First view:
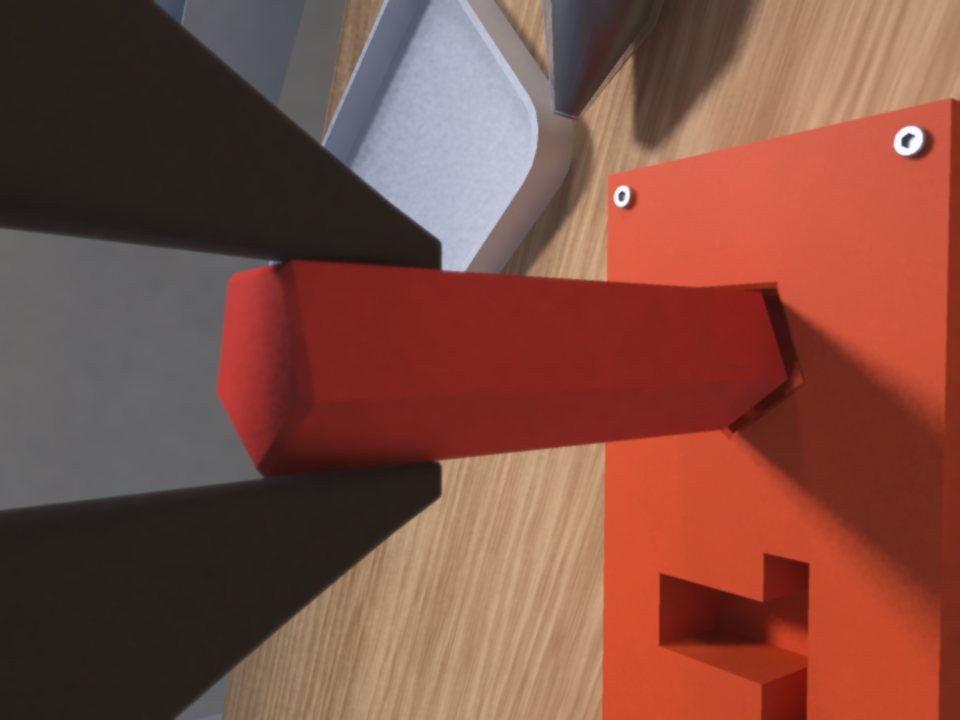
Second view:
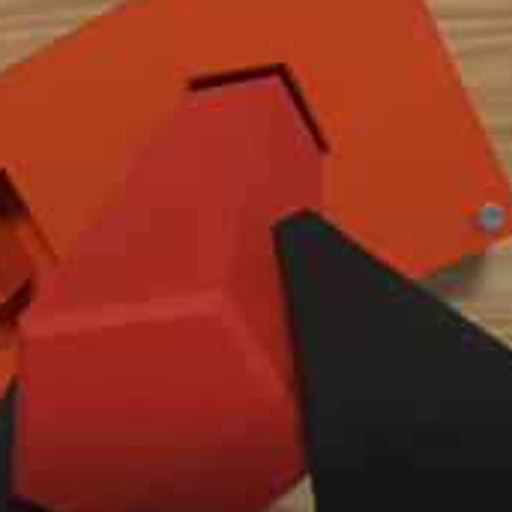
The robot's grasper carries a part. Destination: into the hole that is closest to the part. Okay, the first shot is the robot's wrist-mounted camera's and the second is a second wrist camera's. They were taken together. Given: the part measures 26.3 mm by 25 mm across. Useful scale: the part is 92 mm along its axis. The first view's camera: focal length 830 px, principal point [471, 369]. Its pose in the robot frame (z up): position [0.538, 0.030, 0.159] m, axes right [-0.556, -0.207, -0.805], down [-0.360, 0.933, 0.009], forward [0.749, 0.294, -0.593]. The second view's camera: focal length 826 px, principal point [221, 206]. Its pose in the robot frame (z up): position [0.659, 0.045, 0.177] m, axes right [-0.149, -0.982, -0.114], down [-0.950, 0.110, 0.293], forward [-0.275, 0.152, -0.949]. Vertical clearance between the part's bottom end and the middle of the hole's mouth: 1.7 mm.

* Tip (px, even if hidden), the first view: [726, 355]
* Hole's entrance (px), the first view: [731, 354]
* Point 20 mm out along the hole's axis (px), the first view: [659, 354]
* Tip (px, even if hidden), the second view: [246, 142]
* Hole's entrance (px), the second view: [247, 139]
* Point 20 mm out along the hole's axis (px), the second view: [236, 166]
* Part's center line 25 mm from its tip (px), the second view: [233, 182]
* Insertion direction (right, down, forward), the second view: [0.11, -0.29, 0.95]
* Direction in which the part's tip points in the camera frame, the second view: [0.11, -0.32, 0.94]
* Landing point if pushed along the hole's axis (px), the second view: [247, 140]
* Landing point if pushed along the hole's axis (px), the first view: [731, 355]
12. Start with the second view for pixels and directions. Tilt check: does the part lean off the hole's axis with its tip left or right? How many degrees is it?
0 degrees
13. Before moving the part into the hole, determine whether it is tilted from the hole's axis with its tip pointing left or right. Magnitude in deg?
0 degrees
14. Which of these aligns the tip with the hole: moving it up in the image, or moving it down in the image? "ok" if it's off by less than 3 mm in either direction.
ok
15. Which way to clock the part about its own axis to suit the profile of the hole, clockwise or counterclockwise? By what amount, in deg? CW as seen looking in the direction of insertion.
1 degree clockwise
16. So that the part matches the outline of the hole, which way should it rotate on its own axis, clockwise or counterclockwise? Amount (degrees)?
1 degree clockwise
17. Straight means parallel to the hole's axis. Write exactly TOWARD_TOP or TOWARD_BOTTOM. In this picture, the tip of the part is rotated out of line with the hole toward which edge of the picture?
TOWARD_TOP
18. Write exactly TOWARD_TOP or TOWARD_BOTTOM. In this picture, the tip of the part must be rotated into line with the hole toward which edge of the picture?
TOWARD_BOTTOM
